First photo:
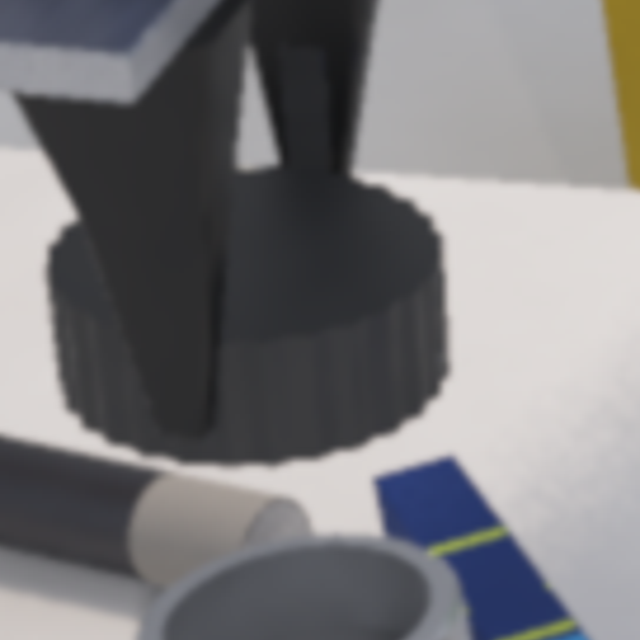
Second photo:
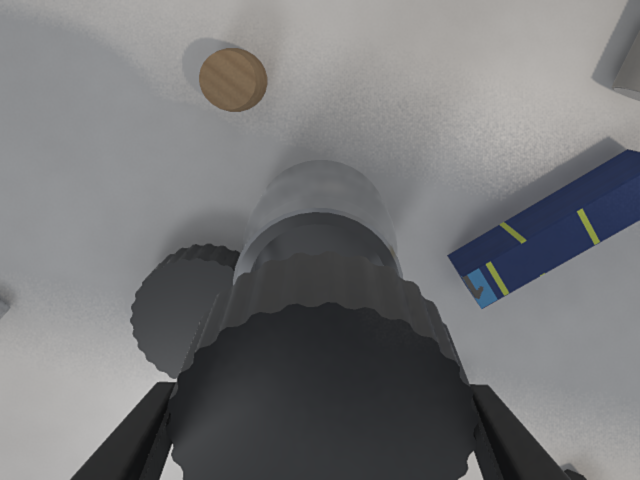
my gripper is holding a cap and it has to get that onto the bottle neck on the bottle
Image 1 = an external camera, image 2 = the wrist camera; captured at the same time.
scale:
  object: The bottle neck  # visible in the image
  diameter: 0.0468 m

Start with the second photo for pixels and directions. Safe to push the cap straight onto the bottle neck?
No. Swing the cap's rear end 6° closer to the camera, pivoting on its leading end. Move the cap 2 mm left and 1 mm closer to the camera. Then push it straight on.
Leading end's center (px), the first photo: [257, 371]
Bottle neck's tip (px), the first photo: [297, 613]
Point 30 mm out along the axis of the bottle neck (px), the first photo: [258, 434]
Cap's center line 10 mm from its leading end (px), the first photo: [251, 308]
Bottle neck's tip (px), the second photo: [318, 292]
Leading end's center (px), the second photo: [322, 370]
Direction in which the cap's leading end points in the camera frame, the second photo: [0.01, -0.39, 0.92]
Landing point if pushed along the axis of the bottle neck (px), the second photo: [323, 296]
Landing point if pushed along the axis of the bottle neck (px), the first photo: [308, 608]
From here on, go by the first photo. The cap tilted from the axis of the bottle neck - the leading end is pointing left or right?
Left
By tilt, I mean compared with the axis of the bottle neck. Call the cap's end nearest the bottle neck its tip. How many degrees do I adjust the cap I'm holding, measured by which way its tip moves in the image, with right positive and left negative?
6°
